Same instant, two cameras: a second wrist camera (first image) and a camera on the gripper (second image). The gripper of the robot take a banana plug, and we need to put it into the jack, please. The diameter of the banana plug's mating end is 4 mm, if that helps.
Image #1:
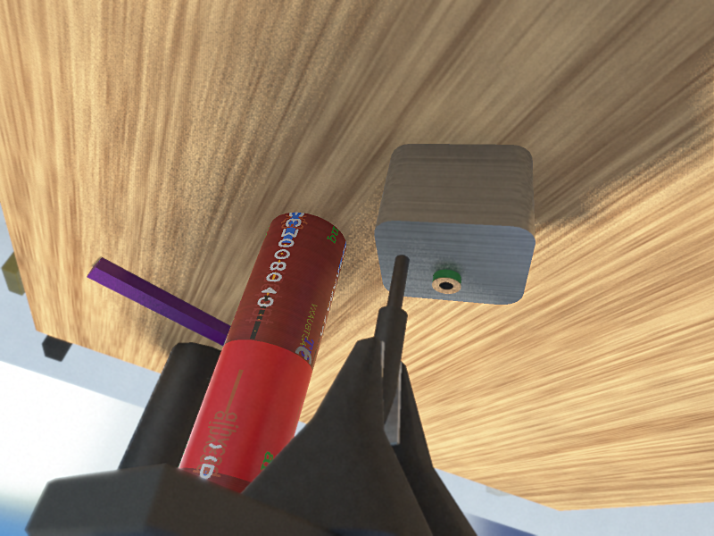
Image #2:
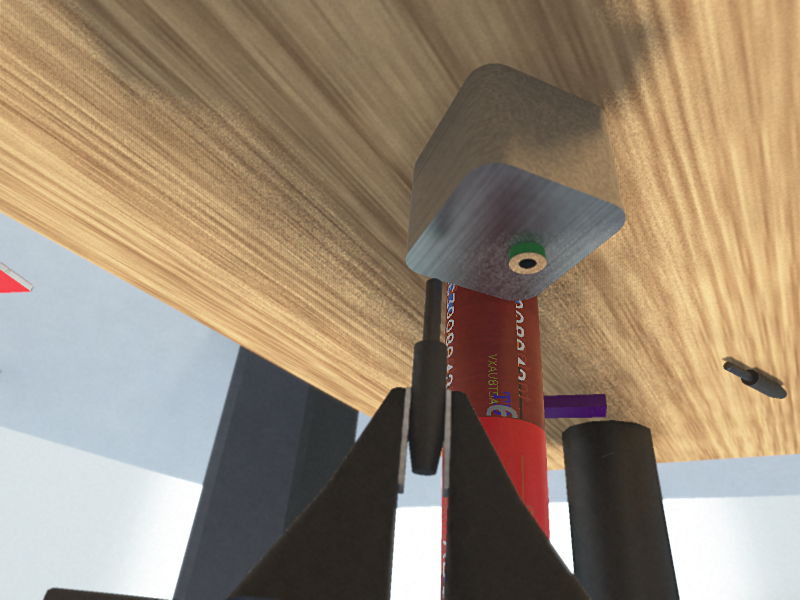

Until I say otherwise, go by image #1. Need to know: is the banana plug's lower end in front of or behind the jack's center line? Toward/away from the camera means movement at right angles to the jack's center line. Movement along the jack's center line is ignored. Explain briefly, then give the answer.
Image #1: tip at [402, 257], jack at [446, 285]
Image #2: tip at [434, 281], jack at [527, 263]
Let g be the gap along the axis, d the offset away from image #1's camera, and s the offset to the right in image #1
s ≈ -13.6 mm
In image #1 it looks -6.5 mm out along the axis: 0.83 g + 0.55 d + 0.03 s = -6.5
In image #2 it looks -22.3 mm across the axis (right is positive): 0.75 d + 0.66 s = -22.3
Solving: g = 4.4 mm, d = -17.8 mm
=> in front

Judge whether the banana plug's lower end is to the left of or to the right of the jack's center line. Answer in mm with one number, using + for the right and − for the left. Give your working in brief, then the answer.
Tip at [402, 257], jack at [446, 285]
Gap along the axis ≈ 4.6 mm
Pushed straight in, it lands at [404, 244]
Its miss has a component of 46.4 px to the left
Scale that way ≈ 3.42 px/mm
Offset = 46.4 / 3.42 = 13.6 mm
=> -13.6

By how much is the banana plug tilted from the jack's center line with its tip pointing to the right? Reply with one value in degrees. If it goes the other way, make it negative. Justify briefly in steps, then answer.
Tip at [402, 257]
30 mm back along its center line: [385, 356]
If it were straight, that would be at [385, 356]
The difference has a component of 0.0 px to the left
At about 4.17 px/mm, that's 0.0 / 4.17 = 0.0 mm
Its rear end leans asin(0.0 / 30) = 0° that way
=> 0
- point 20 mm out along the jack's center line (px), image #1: [440, 344]
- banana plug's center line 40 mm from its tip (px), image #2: [425, 444]
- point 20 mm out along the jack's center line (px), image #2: [532, 337]
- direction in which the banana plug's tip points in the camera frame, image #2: [0.08, -0.84, 0.54]
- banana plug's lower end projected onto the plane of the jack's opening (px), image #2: [435, 265]
